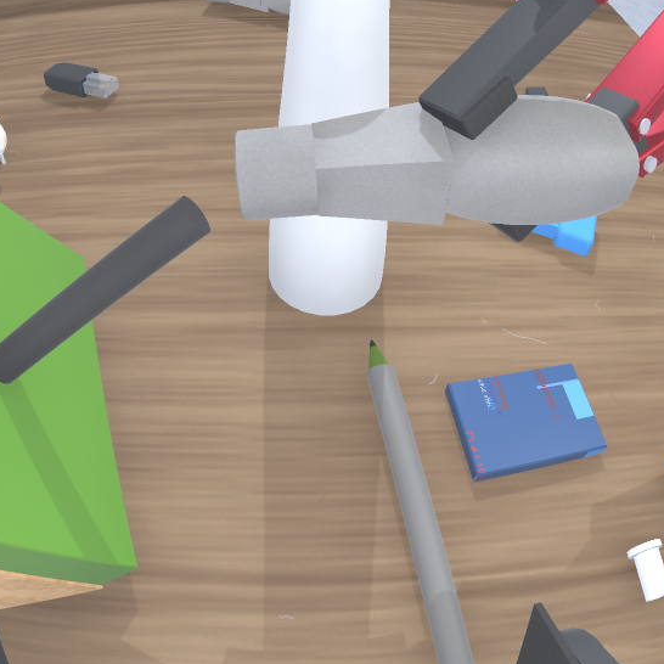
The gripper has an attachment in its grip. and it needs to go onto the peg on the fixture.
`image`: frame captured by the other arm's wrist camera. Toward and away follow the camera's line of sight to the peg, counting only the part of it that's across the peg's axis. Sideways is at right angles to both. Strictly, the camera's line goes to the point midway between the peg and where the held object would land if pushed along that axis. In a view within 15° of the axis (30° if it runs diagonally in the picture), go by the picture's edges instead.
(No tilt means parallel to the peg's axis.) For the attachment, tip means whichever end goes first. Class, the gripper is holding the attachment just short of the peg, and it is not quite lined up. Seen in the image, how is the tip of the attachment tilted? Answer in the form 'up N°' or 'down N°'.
up 30°
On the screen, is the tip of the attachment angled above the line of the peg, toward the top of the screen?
Yes
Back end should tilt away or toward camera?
toward
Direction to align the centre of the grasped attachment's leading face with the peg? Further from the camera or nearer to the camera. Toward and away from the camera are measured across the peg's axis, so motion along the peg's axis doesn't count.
nearer
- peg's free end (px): [196, 214]
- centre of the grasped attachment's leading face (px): [240, 175]
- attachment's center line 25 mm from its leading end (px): [356, 166]
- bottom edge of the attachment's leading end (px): [244, 220]
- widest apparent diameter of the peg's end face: 45 px
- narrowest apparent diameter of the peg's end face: 13 px
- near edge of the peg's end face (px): [190, 218]
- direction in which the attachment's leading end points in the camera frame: [-1.00, 0.07, 0.05]
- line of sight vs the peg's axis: 74 degrees
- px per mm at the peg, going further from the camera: 1.3
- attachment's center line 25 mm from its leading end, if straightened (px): [335, 109]
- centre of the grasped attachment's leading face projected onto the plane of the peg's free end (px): [196, 207]
